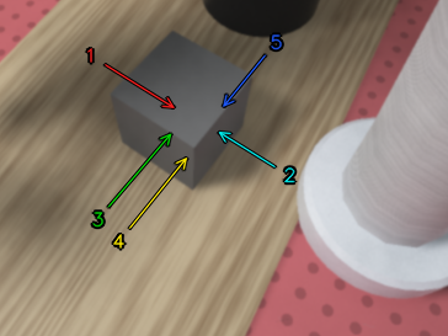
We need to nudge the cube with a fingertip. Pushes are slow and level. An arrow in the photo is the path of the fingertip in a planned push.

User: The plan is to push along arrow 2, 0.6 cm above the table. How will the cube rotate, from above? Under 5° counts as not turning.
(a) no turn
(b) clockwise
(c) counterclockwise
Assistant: c
